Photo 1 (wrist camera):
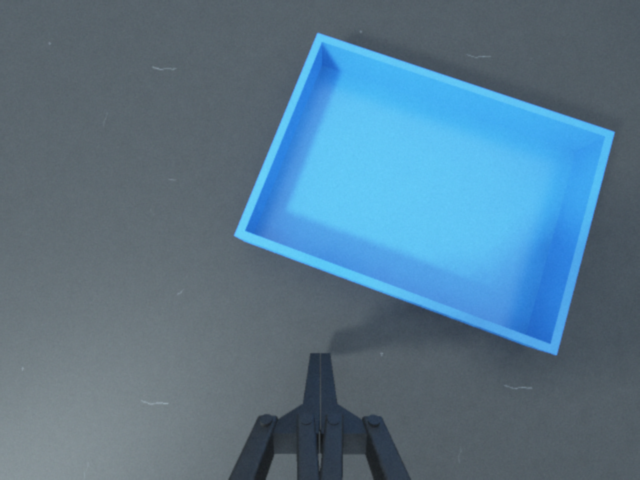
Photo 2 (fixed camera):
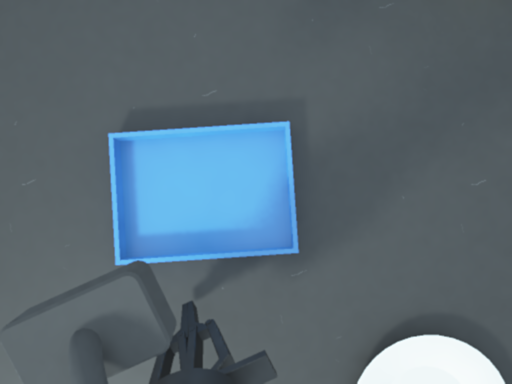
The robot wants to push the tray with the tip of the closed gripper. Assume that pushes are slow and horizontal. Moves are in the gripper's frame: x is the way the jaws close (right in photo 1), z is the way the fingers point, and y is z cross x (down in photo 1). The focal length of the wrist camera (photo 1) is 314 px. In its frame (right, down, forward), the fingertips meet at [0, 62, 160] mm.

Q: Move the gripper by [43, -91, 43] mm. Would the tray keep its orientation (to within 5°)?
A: No.

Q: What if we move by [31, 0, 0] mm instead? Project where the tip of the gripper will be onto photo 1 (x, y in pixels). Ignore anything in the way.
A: [381, 361]
